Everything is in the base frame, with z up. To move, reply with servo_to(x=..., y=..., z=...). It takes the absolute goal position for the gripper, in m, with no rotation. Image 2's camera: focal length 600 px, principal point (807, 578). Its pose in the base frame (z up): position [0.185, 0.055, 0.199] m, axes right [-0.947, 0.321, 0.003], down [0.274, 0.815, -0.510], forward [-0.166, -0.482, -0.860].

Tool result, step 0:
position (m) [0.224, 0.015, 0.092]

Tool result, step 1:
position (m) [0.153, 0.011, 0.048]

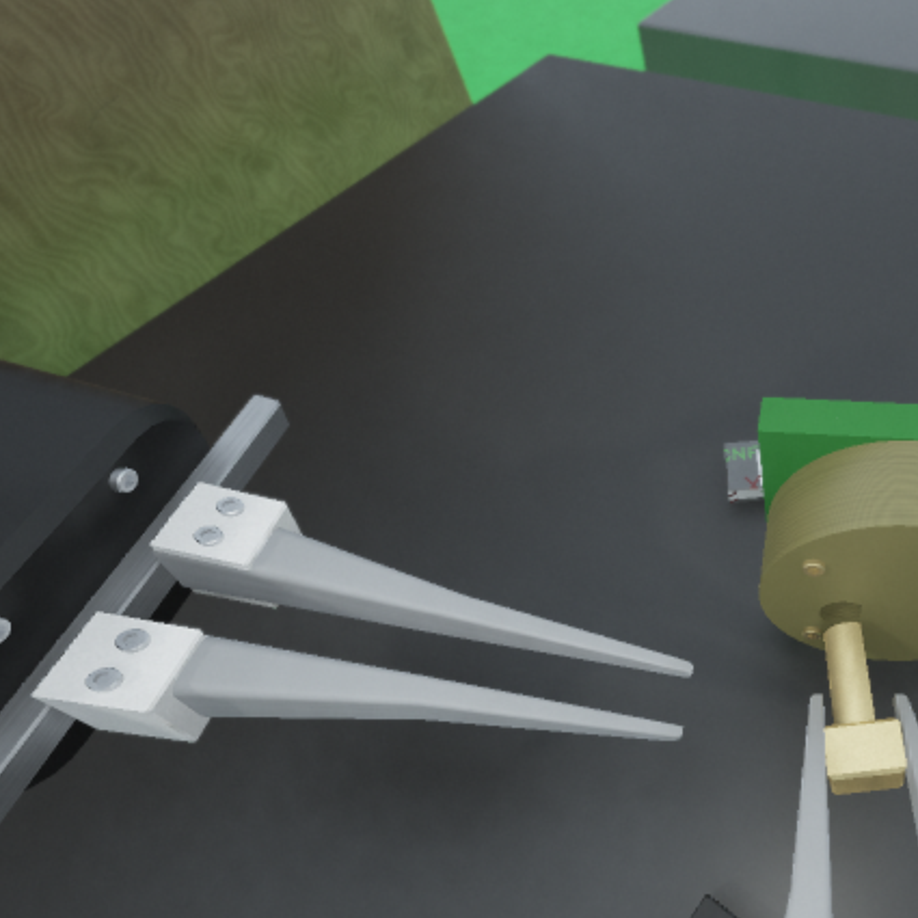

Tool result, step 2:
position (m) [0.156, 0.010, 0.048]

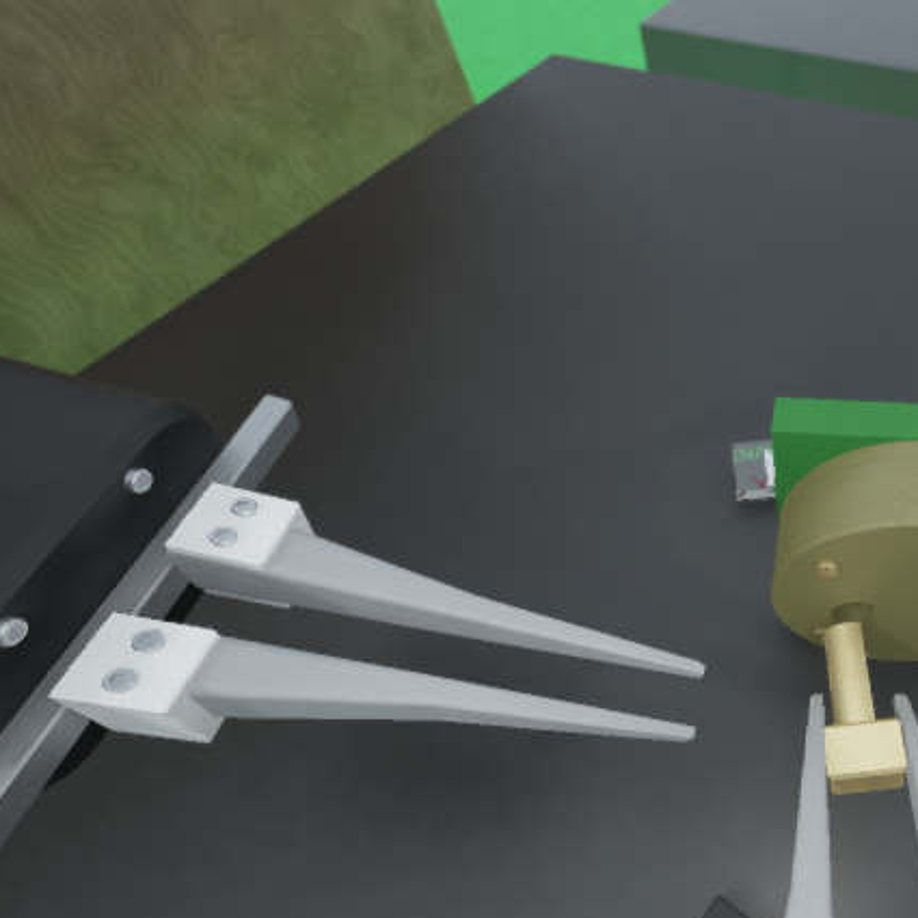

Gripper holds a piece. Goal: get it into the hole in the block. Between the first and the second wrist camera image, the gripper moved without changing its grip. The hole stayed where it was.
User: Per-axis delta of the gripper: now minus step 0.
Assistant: [-0.068, -0.005, -0.044]
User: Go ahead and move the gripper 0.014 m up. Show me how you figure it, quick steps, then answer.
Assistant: Now at [0.156, 0.010, 0.048]
Move by [0.000, 0.000, 0.014]
x: 0.156 + 0.000 = 0.156
y: 0.010 + 0.000 = 0.010
z: 0.048 + 0.014 = 0.062
Answer: servo_to(x=0.156, y=0.010, z=0.062)
